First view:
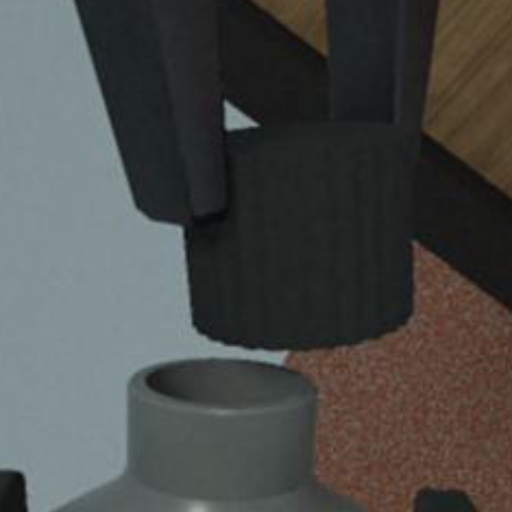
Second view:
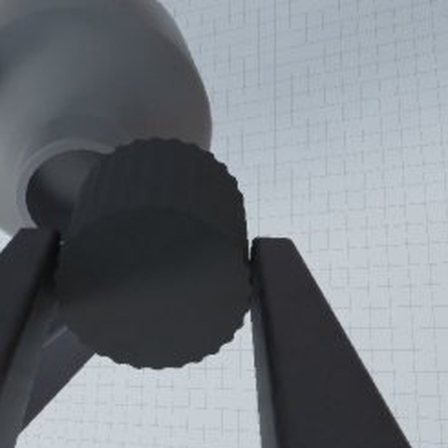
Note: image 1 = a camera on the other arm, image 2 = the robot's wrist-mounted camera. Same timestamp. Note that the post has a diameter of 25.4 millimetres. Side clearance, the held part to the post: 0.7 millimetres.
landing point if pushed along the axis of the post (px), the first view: [299, 363]
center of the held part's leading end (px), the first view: [301, 313]

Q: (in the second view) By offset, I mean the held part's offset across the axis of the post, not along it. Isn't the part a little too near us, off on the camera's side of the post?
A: No

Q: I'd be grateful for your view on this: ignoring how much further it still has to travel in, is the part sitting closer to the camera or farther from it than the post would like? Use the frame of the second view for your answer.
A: farther
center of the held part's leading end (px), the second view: [160, 213]
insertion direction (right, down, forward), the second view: [-0.11, -0.41, 0.90]
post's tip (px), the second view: [80, 198]
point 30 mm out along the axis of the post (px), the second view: [80, 289]
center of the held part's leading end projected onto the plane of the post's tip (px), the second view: [157, 194]
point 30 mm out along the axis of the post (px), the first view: [231, 148]
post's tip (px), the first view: [223, 381]
